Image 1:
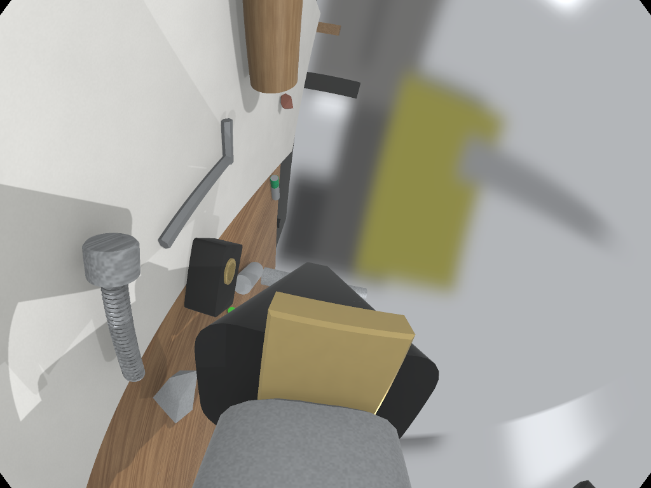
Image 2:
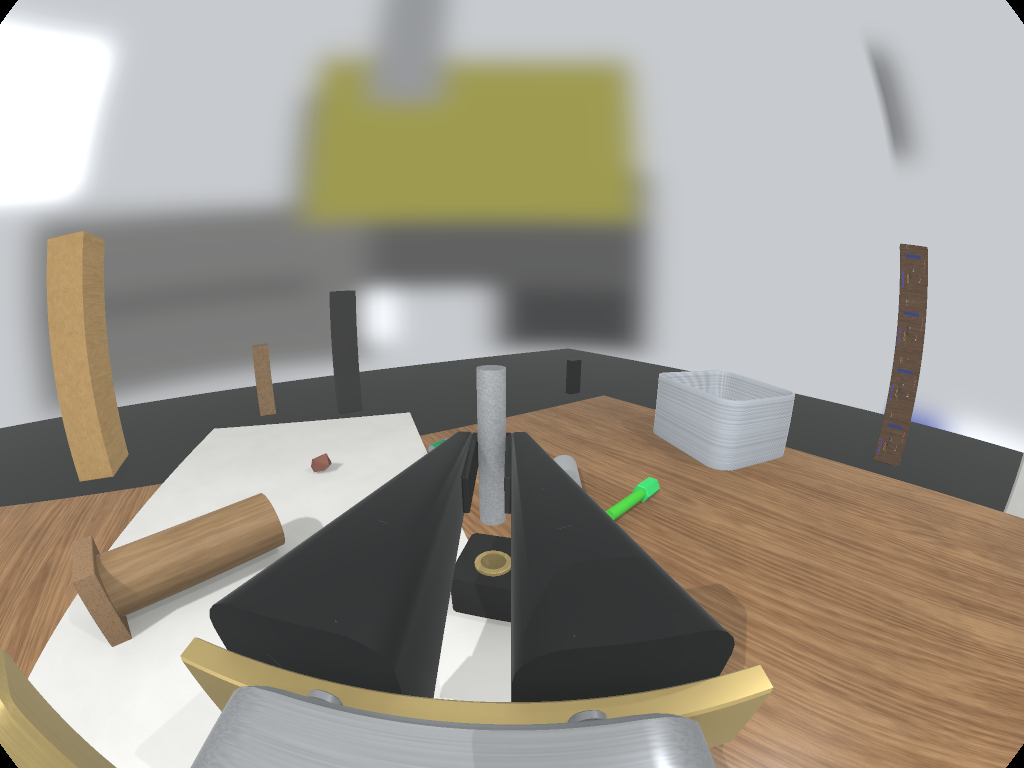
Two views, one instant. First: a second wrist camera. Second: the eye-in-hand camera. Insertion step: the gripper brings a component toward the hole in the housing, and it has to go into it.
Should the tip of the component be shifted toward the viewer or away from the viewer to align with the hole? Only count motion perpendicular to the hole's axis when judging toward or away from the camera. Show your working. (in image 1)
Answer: Image 1: tip at (263, 275), hole at (231, 271)
Image 2: tip at (492, 518), hole at (493, 561)
Let g be the gap along the axis, d the offset away from image 1's camera, and s the offset downward in image 1
s ≈ -2.3 mm
In image 1 it looks 19.8 mm out along the axis: 0.96 g + 0.29 d = 19.8
In image 2 it looks 0.1 mm across the axis (right is positive): 0.45 d + 0.89 s = 0.1
Solving: g = 19.2 mm, d = 4.8 mm
=> Toward
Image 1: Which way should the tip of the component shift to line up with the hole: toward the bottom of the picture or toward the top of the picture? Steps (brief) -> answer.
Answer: Tip at (263, 275), hole at (231, 271)
Gap along the axis ≈ 19.2 mm
Pushed straight in, it lands at (234, 268)
Its miss has a component of 3.7 px toward the top of the picture
Scale that way ≈ 1.61 px/mm
Offset = 3.7 / 1.61 = 2.3 mm
=> Down
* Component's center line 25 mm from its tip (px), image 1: (302, 284)
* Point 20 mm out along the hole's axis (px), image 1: (262, 279)
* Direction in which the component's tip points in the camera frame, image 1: [-0.98, -0.21, -0.05]
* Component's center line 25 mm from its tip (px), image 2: (492, 465)
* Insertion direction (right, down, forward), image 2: [-0.01, 0.97, 0.23]
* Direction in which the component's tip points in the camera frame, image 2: [-0.01, 0.97, 0.23]
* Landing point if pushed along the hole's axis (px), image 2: (493, 553)
